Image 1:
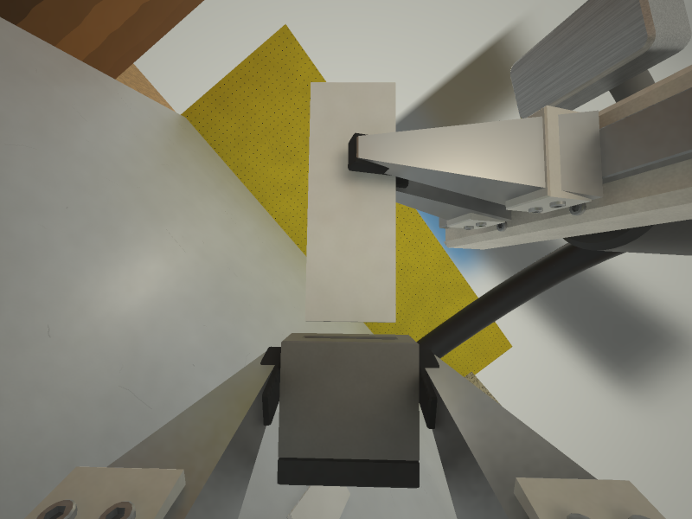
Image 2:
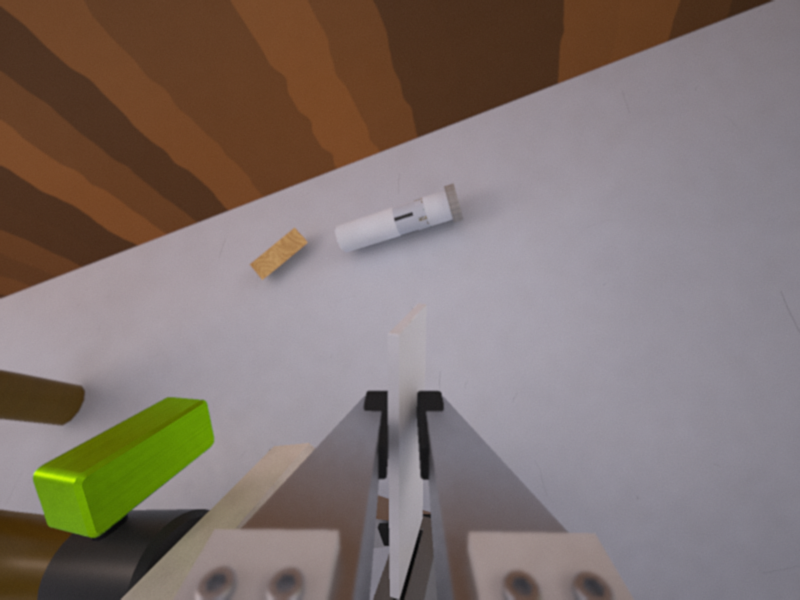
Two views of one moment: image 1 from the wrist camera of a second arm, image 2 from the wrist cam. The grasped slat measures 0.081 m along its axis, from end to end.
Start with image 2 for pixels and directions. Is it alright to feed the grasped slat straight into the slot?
Yes. It's lined up and straight, so slide it straight in.

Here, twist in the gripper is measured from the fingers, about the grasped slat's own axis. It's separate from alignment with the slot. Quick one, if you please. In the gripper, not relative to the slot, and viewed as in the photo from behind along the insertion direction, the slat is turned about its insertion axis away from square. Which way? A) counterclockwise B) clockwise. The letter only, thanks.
B

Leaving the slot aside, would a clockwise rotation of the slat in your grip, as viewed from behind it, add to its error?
Yes
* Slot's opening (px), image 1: (349,337)
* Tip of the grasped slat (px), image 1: (350,321)
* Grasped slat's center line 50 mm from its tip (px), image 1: (352,171)
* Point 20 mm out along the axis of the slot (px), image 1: (350,275)
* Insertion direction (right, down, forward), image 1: [-0.01, 1.00, -0.08]
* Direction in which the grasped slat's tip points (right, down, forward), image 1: [-0.01, 1.00, -0.08]
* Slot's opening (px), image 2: (408,565)
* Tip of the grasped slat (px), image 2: (408,553)
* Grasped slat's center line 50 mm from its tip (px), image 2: (408,417)
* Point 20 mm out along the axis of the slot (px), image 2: (408,515)
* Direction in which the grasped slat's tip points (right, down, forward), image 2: [0.00, 0.97, 0.24]
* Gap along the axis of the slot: 5.1 mm
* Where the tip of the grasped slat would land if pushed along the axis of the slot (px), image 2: (408,565)
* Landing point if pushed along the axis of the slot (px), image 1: (350,337)
